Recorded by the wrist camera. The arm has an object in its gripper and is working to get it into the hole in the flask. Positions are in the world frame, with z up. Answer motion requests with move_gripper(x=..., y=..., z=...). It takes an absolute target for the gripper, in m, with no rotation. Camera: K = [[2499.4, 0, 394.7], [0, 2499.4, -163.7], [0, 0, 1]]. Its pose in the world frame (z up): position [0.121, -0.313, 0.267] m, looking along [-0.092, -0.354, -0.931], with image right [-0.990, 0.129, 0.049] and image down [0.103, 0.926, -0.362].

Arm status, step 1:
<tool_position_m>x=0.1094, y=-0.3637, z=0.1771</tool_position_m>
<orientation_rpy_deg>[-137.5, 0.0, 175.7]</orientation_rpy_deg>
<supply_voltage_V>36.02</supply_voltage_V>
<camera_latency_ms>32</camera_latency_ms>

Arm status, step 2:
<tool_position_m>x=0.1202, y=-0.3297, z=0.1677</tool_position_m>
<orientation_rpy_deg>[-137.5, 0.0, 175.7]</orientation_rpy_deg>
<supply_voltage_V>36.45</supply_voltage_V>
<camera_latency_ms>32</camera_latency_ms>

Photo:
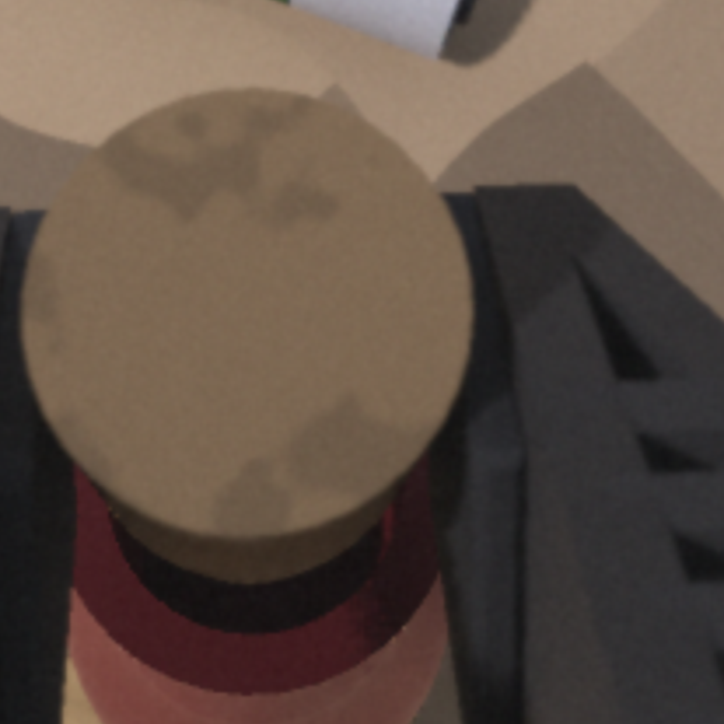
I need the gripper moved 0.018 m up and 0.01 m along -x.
move_gripper(x=0.1102, y=-0.3297, z=0.1857)

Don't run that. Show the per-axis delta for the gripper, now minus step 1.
x=0.0108, y=0.0340, z=-0.0094

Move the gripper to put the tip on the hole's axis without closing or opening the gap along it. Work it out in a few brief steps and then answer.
Now at x=0.1202, y=-0.3297, z=0.1677
Move by x=-0.0001, y=0.0000, z=0.0000
x: 0.1202 - 0.0001 = 0.1201
y: -0.3297 + 0.0000 = -0.3297
z: 0.1677 + 0.0000 = 0.1677
Answer: move_gripper(x=0.1201, y=-0.3297, z=0.1677)
